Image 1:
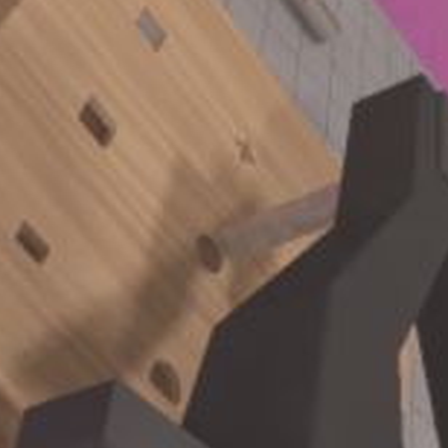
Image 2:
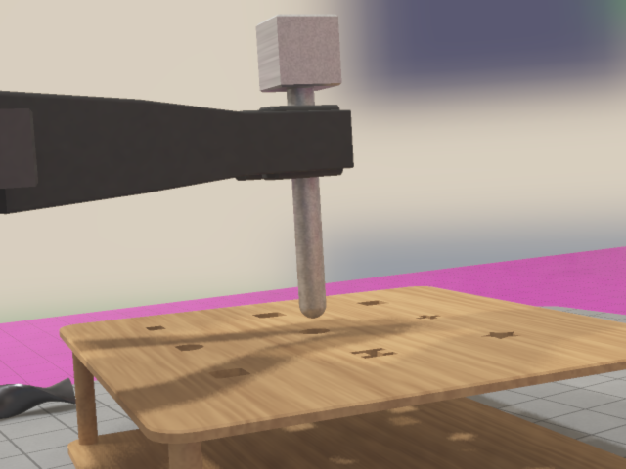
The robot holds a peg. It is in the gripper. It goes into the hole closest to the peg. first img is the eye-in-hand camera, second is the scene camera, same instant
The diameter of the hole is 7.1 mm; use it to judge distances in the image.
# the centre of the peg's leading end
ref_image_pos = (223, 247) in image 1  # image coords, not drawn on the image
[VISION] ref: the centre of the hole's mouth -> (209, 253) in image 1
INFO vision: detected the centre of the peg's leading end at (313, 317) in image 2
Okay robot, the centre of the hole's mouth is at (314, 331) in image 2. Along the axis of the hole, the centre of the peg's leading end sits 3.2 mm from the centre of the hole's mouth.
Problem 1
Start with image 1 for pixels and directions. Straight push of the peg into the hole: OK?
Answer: Yes. It's lined up and straight, so push it straight in.
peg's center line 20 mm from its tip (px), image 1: (320, 209)
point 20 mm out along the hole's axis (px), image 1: (304, 213)
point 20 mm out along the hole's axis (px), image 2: (309, 245)
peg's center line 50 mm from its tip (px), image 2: (300, 100)
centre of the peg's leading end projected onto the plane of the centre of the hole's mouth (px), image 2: (314, 331)
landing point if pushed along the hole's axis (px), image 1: (209, 253)
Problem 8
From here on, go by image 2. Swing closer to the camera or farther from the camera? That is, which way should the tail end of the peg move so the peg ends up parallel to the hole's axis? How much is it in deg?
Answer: farther, 1°
